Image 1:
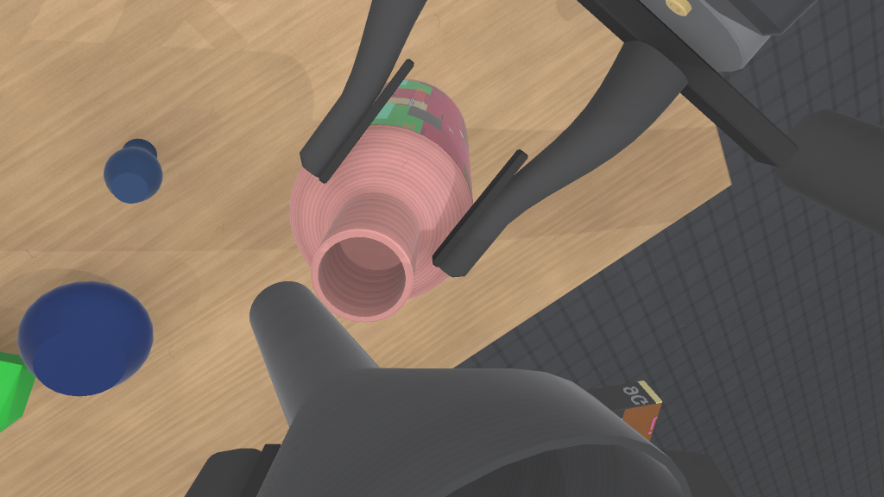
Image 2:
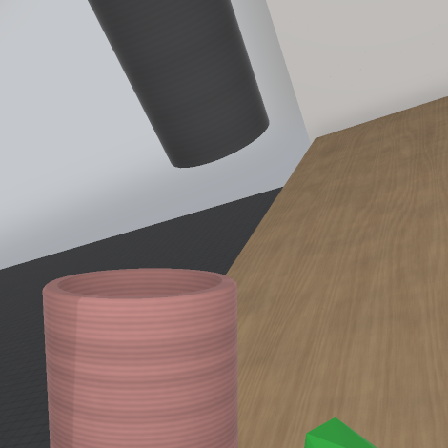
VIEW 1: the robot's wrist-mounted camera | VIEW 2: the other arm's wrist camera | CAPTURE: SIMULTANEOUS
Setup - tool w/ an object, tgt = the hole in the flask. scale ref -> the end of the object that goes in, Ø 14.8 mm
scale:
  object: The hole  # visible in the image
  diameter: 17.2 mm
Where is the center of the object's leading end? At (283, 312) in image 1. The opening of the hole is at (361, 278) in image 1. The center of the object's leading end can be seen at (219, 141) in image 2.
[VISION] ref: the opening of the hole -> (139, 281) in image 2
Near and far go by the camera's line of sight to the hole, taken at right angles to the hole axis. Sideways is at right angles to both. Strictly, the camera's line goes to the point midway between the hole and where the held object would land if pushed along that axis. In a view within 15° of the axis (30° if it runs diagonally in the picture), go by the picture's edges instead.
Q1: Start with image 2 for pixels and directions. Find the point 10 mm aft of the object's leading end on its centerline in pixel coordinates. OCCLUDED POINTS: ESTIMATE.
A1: (184, 57)
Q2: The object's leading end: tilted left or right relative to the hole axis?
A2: right
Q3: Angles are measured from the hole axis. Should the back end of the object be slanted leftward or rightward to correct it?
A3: It should be slanted rightward.
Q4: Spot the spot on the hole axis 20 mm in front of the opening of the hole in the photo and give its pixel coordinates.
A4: (134, 85)
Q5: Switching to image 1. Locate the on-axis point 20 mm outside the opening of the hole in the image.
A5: (344, 328)
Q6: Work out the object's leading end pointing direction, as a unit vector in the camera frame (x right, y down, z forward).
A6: [-0.47, -0.34, 0.82]
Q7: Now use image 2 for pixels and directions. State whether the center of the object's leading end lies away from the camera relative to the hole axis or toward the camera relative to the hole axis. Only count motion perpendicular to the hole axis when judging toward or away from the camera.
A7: away
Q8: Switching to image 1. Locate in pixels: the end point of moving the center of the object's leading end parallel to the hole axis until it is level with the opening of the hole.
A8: (302, 277)
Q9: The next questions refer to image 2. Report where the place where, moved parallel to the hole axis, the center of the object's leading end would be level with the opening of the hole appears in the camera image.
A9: (220, 269)
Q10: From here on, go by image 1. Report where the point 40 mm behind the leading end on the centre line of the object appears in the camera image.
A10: (368, 451)
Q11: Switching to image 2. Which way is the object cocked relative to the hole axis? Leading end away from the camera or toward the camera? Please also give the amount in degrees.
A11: away, 19°
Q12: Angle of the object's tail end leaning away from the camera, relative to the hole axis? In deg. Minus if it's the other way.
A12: -19
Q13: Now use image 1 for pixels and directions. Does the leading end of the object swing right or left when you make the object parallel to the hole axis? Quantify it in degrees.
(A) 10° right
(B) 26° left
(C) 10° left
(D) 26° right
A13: D
